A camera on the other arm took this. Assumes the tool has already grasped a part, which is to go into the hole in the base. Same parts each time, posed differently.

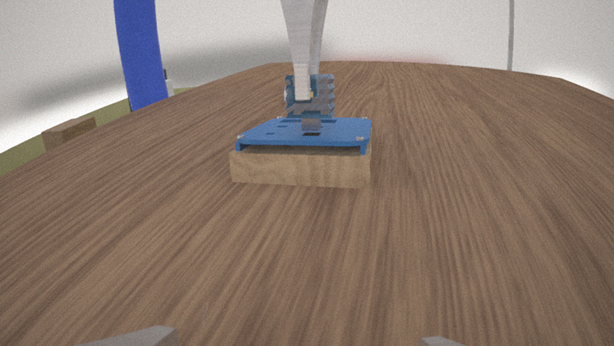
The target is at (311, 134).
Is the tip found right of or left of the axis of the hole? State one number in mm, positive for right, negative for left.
0

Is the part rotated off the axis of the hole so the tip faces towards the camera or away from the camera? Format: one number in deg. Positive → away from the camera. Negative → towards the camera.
0

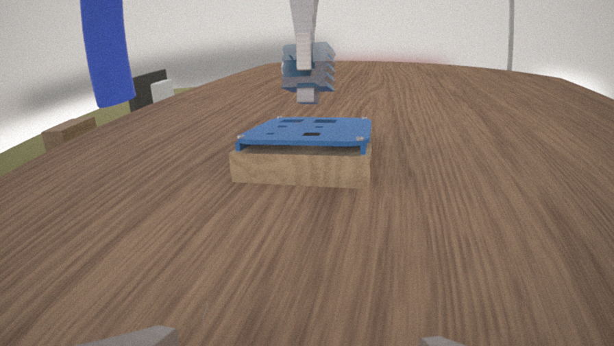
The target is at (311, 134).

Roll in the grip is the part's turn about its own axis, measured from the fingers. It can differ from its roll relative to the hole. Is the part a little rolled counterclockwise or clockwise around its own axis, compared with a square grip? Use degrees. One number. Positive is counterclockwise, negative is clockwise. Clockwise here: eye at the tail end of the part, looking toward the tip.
-15

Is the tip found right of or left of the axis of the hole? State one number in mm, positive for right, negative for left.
-2

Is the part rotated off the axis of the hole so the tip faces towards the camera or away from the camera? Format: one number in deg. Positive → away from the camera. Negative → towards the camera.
-12

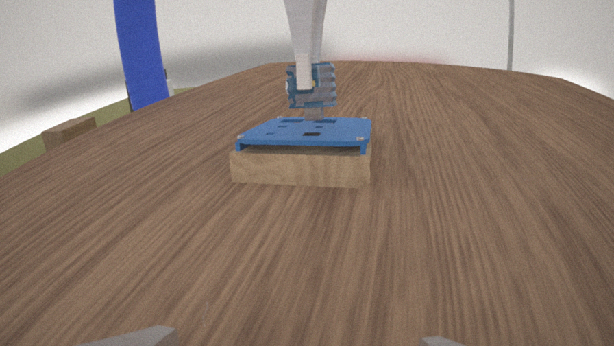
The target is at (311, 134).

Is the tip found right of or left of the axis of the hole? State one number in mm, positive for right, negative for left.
+2

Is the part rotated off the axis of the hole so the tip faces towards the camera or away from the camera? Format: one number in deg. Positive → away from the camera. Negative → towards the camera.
-3

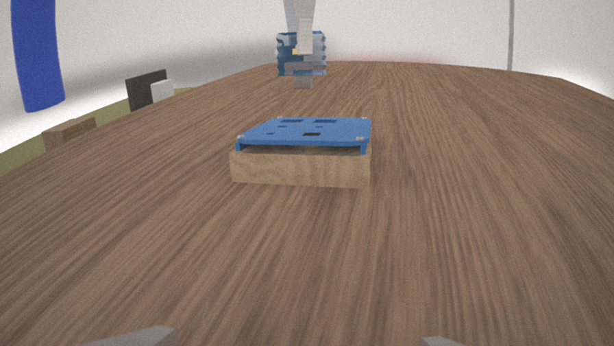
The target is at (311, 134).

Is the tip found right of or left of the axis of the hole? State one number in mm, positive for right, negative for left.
-4

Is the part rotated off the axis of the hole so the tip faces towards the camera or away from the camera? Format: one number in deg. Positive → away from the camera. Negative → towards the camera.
+1

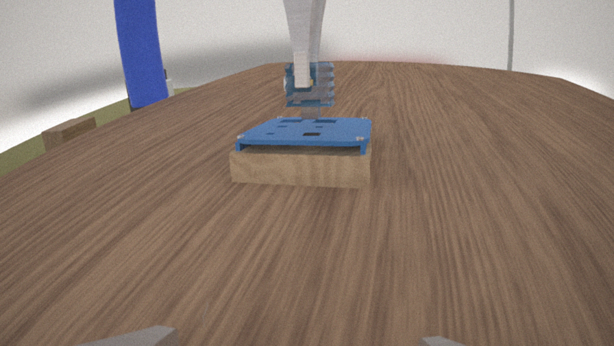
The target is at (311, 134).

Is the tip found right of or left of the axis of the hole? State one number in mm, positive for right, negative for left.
0

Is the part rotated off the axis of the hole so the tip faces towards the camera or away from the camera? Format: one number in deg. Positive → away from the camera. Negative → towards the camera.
0

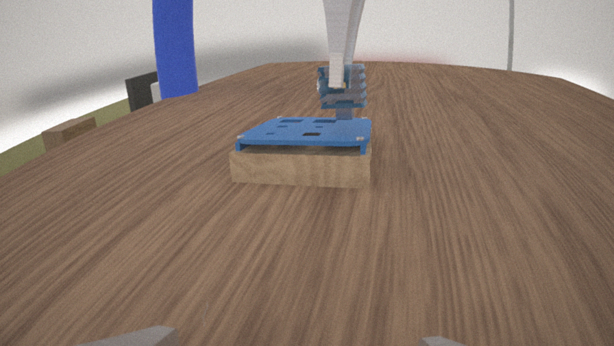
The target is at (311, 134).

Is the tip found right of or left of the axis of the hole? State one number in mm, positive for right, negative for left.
+21

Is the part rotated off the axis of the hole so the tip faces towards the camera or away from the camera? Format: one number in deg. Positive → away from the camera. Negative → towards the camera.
+3

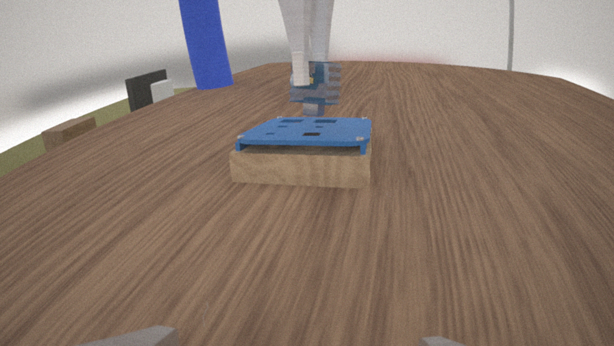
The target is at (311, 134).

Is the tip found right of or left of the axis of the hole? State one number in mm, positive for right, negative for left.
+1

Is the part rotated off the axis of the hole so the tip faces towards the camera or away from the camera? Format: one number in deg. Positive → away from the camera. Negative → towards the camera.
0

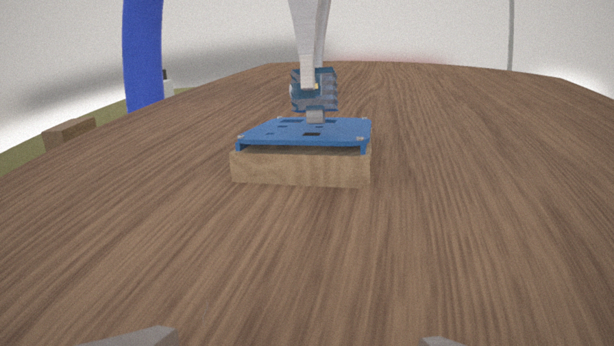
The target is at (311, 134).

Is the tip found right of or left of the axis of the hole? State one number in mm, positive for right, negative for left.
+3

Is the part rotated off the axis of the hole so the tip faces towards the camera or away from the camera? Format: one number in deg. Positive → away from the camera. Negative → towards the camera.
-12
